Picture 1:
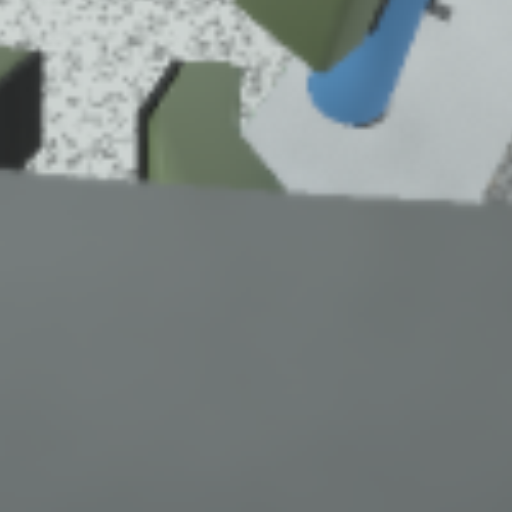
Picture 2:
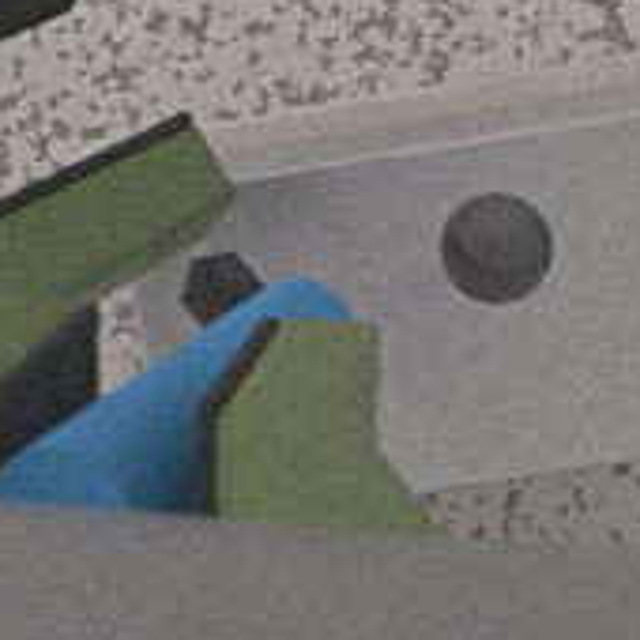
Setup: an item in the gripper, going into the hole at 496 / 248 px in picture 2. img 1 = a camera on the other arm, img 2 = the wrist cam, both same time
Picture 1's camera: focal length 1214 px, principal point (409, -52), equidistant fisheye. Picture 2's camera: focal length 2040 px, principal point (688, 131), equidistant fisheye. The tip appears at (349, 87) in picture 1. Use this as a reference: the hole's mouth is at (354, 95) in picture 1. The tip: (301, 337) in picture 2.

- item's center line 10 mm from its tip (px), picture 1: (362, 48)
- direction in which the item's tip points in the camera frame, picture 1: [-0.20, 0.59, 0.78]
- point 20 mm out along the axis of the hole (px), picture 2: (483, 290)
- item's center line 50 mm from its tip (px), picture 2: (103, 492)
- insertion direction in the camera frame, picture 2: [-0.03, -0.14, 0.99]
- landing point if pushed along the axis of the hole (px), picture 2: (335, 283)
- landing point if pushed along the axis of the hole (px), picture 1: (310, 176)
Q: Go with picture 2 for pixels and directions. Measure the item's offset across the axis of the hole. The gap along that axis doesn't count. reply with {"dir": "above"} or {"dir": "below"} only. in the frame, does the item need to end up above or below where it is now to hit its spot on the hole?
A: {"dir": "above"}
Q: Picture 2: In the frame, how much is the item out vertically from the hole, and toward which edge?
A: 3.8 mm, toward the bottom edge
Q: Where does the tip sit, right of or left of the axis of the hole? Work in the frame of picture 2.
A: left
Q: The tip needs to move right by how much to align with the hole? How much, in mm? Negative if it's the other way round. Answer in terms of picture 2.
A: 17.4
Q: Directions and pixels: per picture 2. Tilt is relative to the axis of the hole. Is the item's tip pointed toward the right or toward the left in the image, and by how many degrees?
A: Toward the right, 8°
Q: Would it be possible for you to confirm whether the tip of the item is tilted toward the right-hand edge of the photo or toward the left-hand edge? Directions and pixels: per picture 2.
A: It is tilted toward the right-hand edge.
